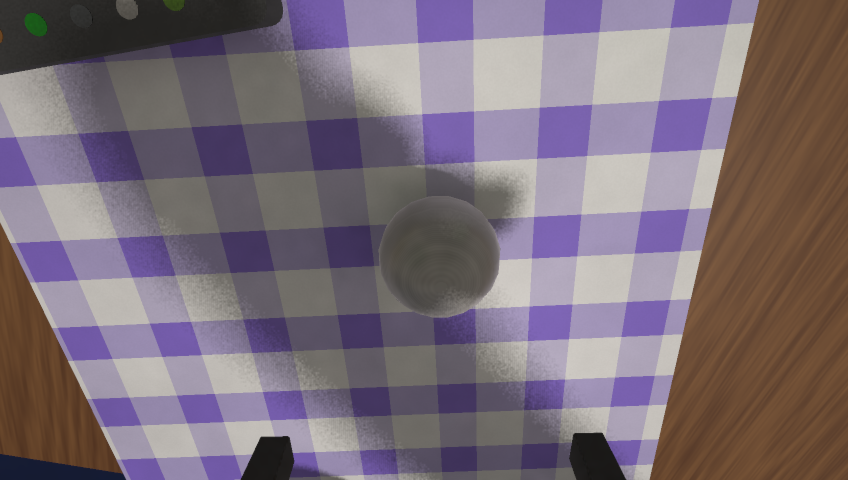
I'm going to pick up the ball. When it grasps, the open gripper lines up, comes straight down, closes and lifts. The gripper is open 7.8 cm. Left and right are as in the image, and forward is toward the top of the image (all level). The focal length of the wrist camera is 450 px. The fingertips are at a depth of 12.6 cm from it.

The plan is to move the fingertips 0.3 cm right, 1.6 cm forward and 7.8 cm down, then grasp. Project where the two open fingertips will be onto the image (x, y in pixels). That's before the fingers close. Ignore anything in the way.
(343, 268) and (528, 265)

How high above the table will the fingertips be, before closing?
1.7 cm

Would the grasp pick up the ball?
Yes
